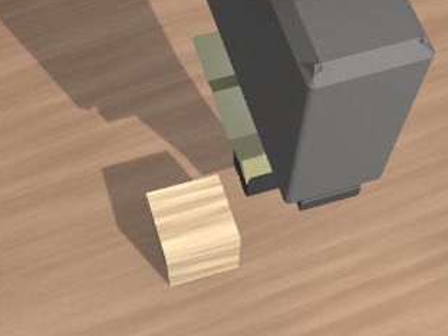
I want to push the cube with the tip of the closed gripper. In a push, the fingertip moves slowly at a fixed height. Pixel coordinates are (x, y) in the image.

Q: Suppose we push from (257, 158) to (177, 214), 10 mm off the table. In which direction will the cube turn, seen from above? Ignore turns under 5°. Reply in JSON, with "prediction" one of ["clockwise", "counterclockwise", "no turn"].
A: {"prediction": "counterclockwise"}

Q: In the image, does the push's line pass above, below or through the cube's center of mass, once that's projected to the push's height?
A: Above it

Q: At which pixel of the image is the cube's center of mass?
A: (193, 231)
